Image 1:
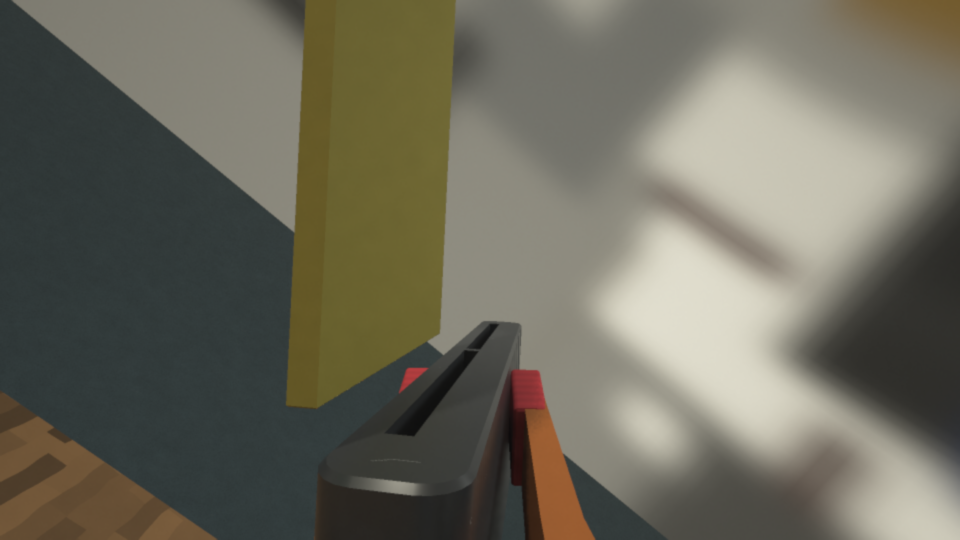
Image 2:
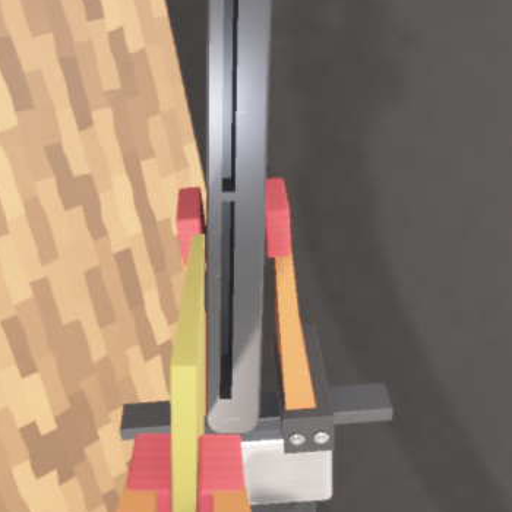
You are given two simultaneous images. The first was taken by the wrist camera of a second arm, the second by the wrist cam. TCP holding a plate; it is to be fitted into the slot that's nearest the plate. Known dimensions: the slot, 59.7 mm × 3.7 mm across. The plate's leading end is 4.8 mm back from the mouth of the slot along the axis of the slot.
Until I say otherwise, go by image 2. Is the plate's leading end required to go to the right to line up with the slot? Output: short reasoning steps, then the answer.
Tip at (198, 336), slot at (227, 304)
Gap along the axis ≈ 4.8 mm
Pushed straight in, it lands at (198, 331)
Its miss has a component of 29.1 px to the left
Scale that way ≈ 3.44 px/mm
Offset = 29.1 / 3.44 = 8.5 mm
So: Yes
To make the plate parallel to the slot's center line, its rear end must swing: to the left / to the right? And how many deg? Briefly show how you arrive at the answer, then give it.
Tip at (198, 336)
50 mm back along its center line: (193, 415)
If it were straight, that would be at (194, 415)
The difference has a component of 1.5 px to the left
At about 4.7 px/mm, that's 1.5 / 4.7 = 0.3 mm
Its rear end leans asin(0.3 / 50) = 0° that way
So: 0°
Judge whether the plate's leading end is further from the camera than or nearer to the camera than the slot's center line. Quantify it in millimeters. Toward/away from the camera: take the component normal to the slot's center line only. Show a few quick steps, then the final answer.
Image 2: tip at (198, 336), slot at (227, 304)
Image 1: tip at (392, 356), slot at (448, 377)
Let g be the gap along the axis, d the offset away from image 2's camera, and s the offset to the right in image 2
s ≈ -8.5 mm
In image 2 it looks 8.4 mm out along the axis: 0.29 g + 0.95 d + 0.07 s = 8.4
In image 1 it looks 3.1 mm out along the axis: 0.97 g - 0.23 d - 0.04 s = 3.1
Solving: g = 4.7 mm, d = 8.0 mm
So: Further, 8.0 mm
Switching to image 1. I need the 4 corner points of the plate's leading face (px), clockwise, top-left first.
(285, 407), (425, 333), (440, 334), (316, 409)
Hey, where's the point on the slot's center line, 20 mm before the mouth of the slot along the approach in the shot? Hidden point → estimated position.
(454, 270)
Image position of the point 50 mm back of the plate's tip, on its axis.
(406, 62)
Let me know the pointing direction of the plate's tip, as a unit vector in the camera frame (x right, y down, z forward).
[-0.05, 1.00, 0.00]
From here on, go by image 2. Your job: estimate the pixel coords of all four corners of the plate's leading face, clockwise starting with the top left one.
(191, 234), (204, 234), (203, 430), (192, 430)
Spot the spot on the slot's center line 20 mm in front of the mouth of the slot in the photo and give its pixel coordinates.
(229, 326)
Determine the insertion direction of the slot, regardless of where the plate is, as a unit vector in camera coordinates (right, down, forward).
[0.01, -0.29, 0.96]
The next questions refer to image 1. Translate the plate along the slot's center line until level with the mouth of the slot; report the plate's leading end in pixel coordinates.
(391, 384)
